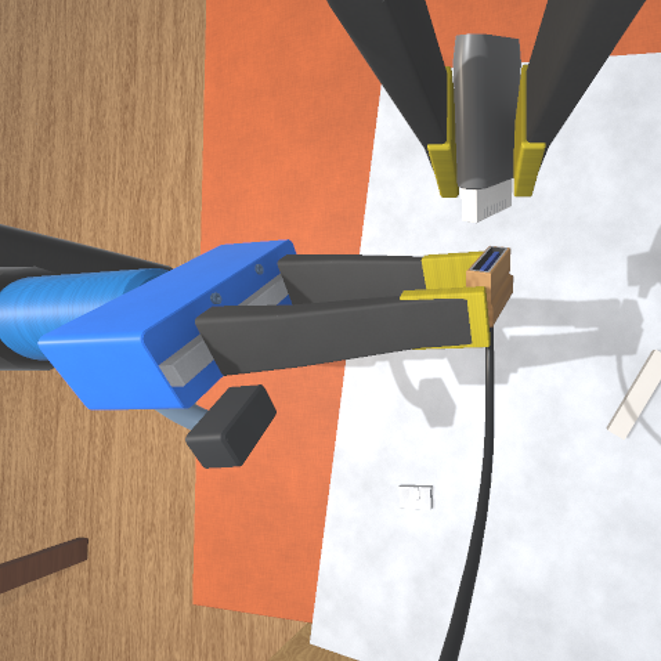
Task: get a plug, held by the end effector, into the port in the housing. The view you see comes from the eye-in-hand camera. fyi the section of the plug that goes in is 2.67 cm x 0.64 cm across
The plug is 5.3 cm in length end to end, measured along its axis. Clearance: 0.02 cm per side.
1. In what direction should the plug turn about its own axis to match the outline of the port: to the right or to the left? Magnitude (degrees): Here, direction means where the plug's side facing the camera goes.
Right, 13 deg
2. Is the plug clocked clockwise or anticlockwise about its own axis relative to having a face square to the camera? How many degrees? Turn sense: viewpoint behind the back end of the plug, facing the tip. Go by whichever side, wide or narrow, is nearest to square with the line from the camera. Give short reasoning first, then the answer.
Across its tip, its midline runs from x=481, y=212 to x=495, y=214
Square to the camera, that would run from x=479, y=213 to x=496, y=213
So it's rolled about 30° clockwise
=> Clockwise, 30 deg
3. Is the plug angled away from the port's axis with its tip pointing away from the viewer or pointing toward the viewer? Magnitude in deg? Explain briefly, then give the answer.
If it were straight, the plug would be seen about 75° from end-on
It's seen about 75° from end-on
Its back end leans 75 - 75 = 0°
=> 0 deg
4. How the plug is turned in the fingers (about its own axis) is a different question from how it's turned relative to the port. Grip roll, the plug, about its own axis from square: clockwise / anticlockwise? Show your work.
Across its tip, its midline runs from x=481, y=212 to x=495, y=214
Square in the fingers, that would run from x=479, y=213 to x=496, y=213
So it's rolled about 31° clockwise
=> Clockwise
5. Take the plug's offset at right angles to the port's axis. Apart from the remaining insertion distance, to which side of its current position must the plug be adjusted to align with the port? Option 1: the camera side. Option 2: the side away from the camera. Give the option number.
2
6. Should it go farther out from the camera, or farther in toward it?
Farther out from the camera, 3.4 mm.
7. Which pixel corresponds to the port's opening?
x=489, y=258
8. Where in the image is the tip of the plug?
x=488, y=213
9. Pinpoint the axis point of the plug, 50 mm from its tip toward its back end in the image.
x=489, y=51
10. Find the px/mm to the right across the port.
2.4
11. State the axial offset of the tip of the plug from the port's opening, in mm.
19.4 mm
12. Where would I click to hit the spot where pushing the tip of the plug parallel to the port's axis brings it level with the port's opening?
x=487, y=261
